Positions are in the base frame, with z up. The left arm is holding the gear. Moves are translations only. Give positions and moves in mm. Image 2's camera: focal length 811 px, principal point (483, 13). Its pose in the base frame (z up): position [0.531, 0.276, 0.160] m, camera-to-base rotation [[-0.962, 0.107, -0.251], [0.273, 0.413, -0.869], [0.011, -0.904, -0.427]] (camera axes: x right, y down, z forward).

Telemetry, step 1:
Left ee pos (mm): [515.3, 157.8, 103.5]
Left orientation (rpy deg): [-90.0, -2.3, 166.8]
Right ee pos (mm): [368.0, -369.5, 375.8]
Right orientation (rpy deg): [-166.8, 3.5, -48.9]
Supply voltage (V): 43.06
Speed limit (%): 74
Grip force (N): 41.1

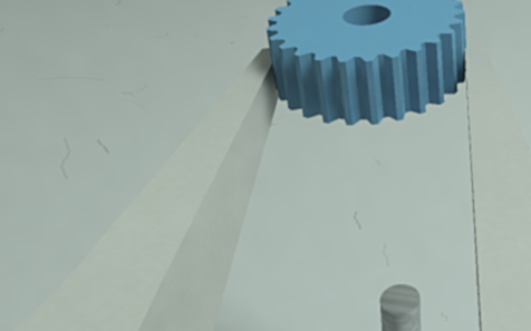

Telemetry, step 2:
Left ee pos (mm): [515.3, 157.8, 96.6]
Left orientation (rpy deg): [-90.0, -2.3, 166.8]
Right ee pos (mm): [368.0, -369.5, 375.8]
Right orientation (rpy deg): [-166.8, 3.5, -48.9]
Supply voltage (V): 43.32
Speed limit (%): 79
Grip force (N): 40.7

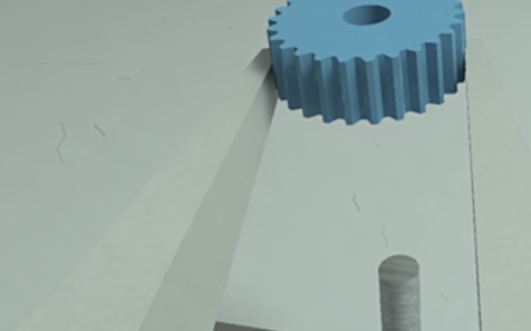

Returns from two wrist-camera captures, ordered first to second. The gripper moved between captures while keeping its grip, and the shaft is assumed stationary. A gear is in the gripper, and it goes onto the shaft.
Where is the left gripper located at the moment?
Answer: [515.3, 157.8, 96.6]
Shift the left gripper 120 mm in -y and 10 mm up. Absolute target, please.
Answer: [515.3, 37.8, 106.6]
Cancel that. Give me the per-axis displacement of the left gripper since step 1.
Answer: [0.0, 0.0, -6.9]
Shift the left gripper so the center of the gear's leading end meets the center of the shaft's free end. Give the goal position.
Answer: [513.3, 163.5, 60.6]
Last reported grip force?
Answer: 40.7 N
